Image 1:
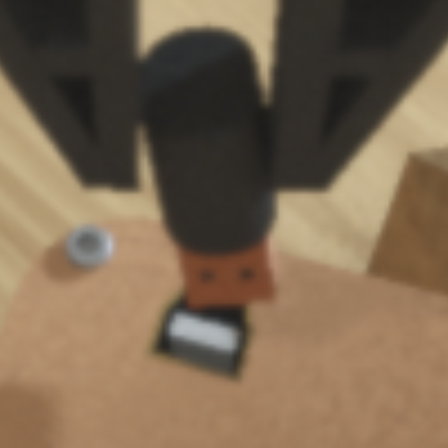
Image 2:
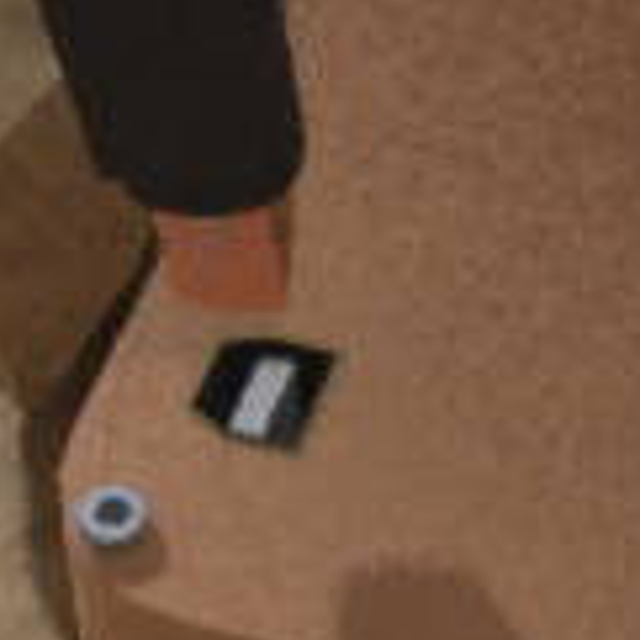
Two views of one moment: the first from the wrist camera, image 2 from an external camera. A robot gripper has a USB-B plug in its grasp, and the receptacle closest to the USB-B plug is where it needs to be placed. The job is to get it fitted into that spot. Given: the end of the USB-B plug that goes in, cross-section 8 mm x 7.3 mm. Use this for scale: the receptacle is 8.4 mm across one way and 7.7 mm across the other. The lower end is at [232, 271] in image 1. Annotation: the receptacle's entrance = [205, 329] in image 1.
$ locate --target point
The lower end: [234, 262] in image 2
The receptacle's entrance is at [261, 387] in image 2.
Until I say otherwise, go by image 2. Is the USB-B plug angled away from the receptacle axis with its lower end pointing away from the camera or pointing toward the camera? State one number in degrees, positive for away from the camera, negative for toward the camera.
7
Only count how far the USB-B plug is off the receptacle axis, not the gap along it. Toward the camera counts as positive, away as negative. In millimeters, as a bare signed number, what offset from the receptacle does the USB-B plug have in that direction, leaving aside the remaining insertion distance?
-2.4
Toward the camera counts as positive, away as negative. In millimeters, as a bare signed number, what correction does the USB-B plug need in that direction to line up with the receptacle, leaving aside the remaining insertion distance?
2.4
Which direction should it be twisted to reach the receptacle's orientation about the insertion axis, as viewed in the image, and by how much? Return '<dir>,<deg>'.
clockwise,16
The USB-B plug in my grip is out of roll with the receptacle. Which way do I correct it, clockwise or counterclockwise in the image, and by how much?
Clockwise, by 16°.
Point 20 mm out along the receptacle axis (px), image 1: [211, 230]
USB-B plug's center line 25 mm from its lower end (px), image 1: [204, 115]
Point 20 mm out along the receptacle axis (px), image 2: [243, 180]
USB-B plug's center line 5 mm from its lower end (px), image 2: [225, 218]
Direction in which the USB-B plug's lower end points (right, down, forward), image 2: [0.09, 0.58, 0.81]
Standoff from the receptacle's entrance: 9.8 mm
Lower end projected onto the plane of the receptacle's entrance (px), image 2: [243, 360]
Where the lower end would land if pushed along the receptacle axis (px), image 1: [228, 317]
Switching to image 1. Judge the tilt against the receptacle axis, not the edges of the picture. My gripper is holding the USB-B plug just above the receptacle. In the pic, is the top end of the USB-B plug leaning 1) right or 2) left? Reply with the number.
2
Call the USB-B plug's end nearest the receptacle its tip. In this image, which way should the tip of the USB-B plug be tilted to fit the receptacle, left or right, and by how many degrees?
Left, 8 degrees
